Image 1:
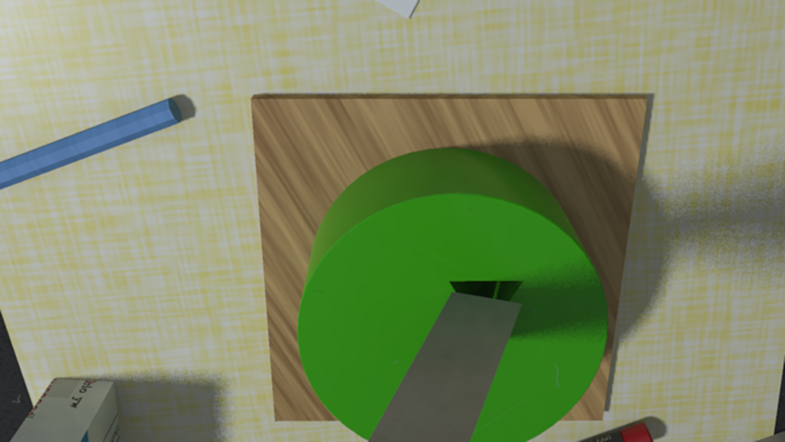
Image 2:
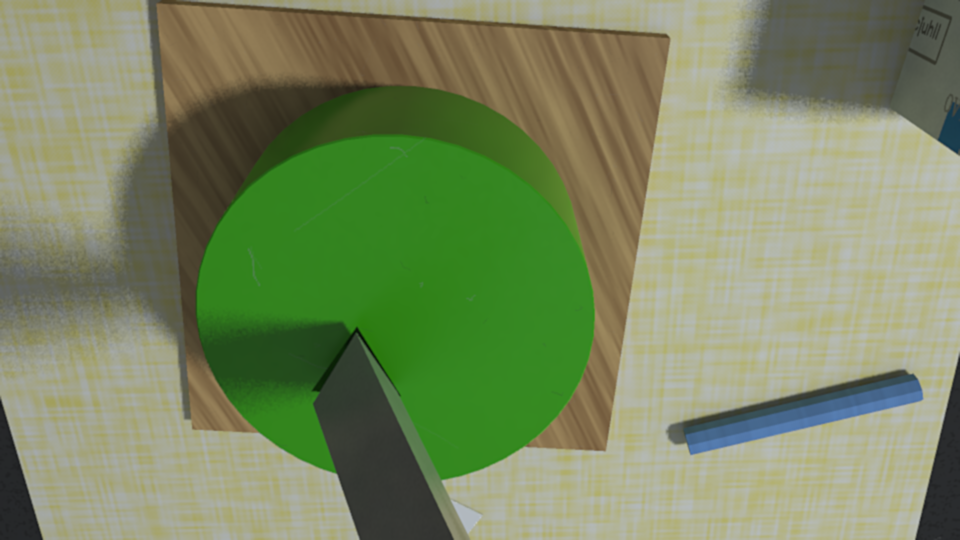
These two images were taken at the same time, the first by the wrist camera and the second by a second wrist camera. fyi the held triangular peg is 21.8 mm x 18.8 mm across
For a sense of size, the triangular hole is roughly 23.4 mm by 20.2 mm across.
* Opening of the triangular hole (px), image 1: (485, 299)
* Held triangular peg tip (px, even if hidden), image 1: (486, 313)
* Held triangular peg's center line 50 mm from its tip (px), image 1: (441, 411)
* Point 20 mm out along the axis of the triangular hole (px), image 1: (493, 334)
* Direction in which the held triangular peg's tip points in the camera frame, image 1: [0.33, -0.39, 0.86]
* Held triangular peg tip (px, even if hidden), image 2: (354, 374)
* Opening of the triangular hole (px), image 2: (356, 371)
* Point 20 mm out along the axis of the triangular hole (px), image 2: (346, 417)
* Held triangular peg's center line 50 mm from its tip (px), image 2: (409, 500)
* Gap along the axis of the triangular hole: 4.6 mm
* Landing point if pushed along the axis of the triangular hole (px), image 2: (356, 364)
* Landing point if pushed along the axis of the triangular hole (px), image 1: (484, 306)
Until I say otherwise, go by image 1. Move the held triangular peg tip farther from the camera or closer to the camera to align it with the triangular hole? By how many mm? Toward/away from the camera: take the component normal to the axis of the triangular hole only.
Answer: Closer, 2.1 mm
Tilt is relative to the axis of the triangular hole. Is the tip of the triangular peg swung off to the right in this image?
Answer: Yes.
